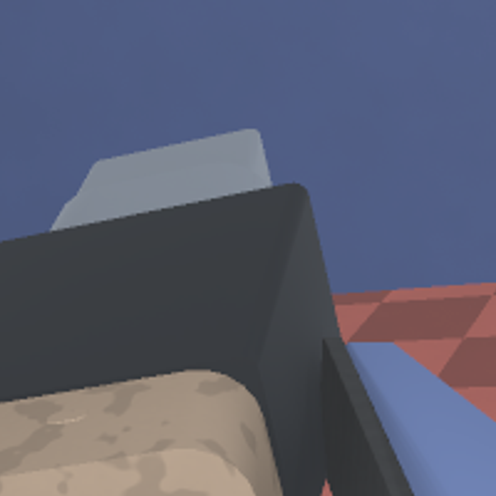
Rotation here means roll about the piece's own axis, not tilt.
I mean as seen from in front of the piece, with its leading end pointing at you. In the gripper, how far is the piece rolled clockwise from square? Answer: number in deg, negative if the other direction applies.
15
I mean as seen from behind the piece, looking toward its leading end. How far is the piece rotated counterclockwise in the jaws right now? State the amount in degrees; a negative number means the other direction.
15
